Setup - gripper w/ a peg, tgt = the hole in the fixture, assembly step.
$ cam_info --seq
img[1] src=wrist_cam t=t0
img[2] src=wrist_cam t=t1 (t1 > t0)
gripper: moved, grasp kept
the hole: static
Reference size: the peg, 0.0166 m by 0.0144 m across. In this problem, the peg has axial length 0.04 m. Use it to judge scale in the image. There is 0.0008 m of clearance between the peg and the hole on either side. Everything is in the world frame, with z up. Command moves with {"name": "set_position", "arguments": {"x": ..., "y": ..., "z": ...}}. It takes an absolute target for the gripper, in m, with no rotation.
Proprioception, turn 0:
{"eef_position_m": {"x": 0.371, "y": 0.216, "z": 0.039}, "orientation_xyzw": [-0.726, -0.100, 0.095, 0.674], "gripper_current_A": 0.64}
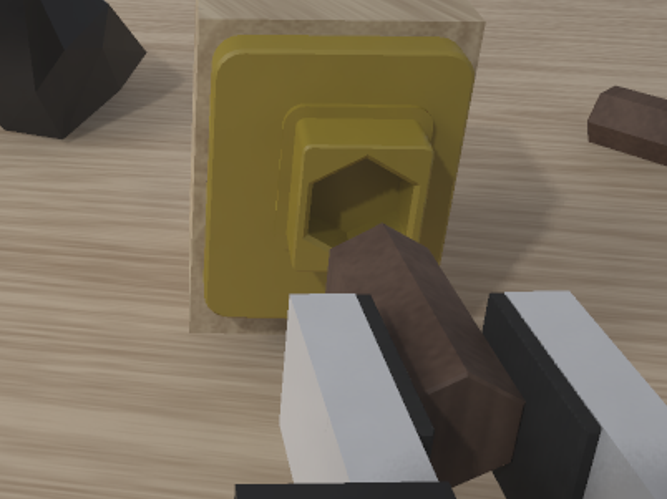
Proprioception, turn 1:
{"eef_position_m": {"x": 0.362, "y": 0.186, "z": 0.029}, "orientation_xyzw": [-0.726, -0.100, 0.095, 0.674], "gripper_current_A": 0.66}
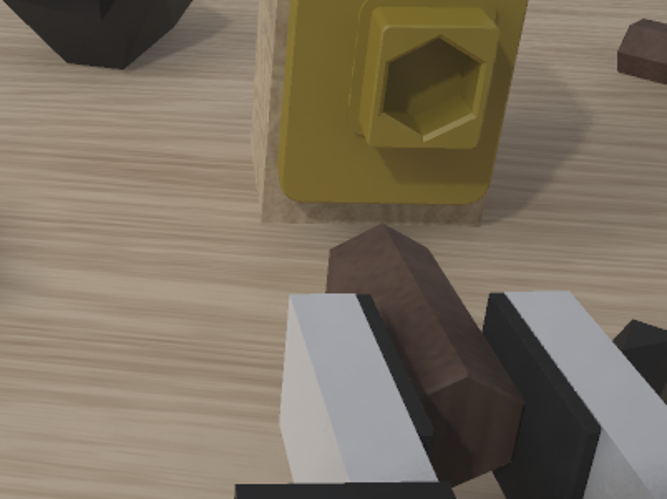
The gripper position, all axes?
{"x": 0.362, "y": 0.186, "z": 0.029}
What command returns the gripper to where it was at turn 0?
{"name": "set_position", "arguments": {"x": 0.371, "y": 0.216, "z": 0.039}}
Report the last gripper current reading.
0.66 A
